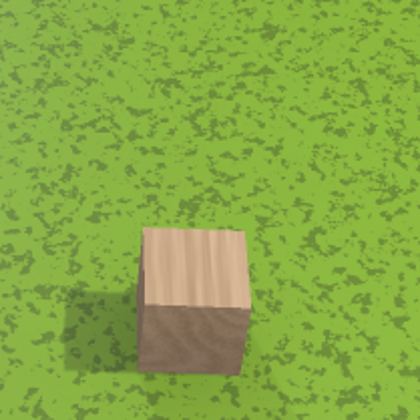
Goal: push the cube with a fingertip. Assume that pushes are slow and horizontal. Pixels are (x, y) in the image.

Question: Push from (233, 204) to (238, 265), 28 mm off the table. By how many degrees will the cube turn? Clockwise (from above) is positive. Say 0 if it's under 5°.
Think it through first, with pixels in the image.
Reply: In the image, it goes mostly down.
The center of mass is at (191, 301). Projected to the push's height, it's at (192, 290).
The push's line passes right of the center of mass.
Pushing down, right of the center of mass, turns it clockwise.
Answer: 34
